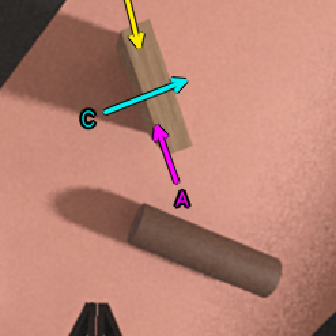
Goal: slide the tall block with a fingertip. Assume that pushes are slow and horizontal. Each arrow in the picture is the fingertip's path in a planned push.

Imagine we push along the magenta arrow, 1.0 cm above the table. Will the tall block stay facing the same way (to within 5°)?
Yes.
